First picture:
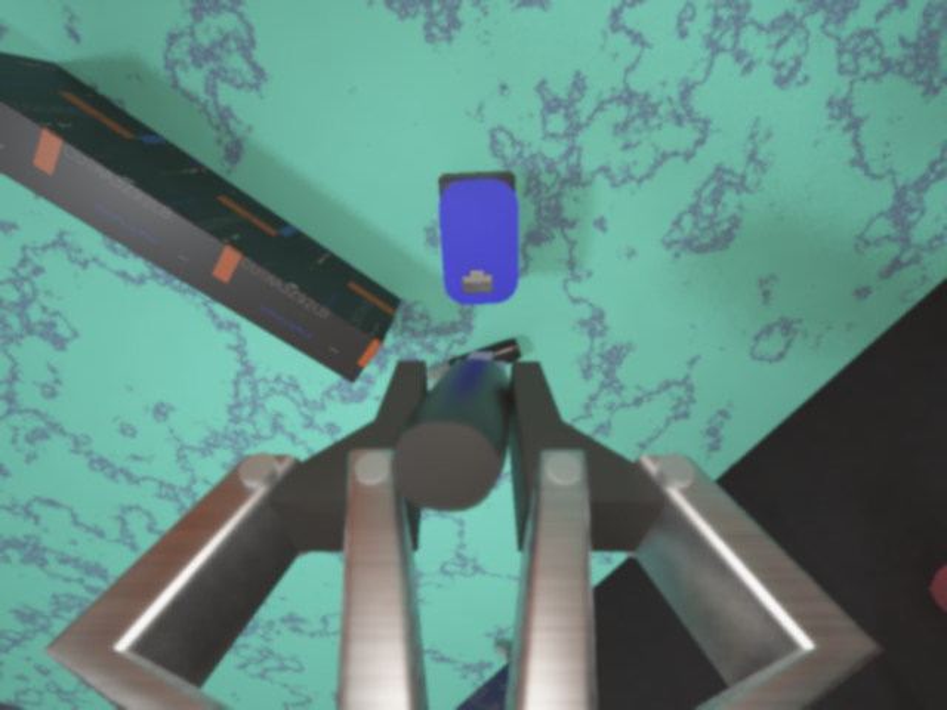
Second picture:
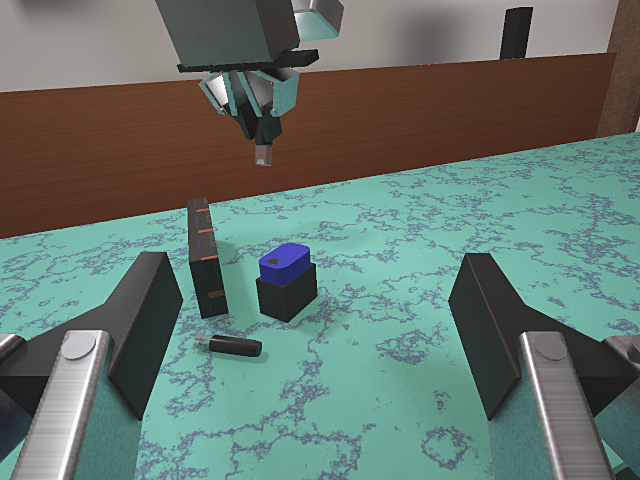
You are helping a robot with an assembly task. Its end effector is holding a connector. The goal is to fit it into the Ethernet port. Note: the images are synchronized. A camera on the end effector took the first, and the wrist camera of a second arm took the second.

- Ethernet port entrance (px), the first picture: [477, 284]
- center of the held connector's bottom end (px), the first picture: [481, 374]
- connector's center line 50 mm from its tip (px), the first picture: [451, 448]
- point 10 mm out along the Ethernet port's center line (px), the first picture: [477, 291]
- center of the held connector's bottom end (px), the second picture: [263, 165]
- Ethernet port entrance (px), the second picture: [272, 261]
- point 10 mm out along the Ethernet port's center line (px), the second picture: [271, 251]
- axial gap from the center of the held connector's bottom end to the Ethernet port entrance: 85.0 mm
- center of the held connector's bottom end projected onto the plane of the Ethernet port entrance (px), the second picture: [274, 260]
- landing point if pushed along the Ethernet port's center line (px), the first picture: [476, 277]

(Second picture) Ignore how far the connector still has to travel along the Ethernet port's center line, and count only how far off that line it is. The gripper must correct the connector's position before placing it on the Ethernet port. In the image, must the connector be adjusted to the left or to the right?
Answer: To the left

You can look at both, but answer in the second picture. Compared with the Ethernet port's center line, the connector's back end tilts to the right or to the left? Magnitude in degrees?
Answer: right, 8°

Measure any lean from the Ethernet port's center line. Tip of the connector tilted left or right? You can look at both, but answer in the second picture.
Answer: Left

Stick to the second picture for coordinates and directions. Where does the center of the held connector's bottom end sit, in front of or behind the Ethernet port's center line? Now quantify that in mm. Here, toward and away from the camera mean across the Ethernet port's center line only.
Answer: behind, 2.4 mm

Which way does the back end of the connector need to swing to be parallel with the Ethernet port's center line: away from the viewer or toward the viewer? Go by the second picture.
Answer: toward

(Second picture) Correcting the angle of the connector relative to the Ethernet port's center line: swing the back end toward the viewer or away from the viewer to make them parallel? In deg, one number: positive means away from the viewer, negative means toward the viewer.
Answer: -17
